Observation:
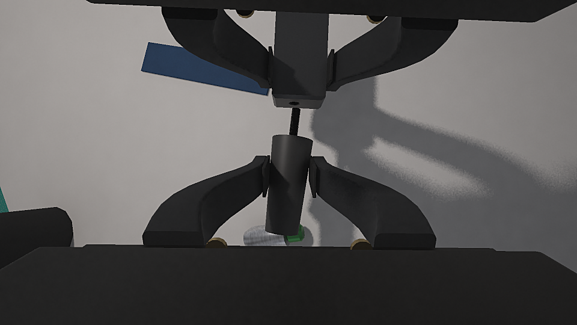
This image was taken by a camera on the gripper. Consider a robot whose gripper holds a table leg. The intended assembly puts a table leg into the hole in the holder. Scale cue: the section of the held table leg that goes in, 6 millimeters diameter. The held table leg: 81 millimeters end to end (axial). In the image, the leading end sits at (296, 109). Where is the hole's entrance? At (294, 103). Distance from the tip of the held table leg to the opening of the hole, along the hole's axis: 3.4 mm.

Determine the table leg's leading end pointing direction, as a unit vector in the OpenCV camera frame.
[0.12, -0.99, 0.10]
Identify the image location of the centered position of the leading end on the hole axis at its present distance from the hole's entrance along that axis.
(294, 108)
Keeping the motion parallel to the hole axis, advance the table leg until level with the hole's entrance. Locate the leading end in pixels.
(296, 104)
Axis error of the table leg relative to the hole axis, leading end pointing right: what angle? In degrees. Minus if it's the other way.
4
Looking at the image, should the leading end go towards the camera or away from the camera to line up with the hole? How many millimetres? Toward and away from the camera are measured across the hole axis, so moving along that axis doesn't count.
Hard to tell from this view: probably between 9.0 mm towards and 1.0 mm away. I'd look again from closer, or from another side.
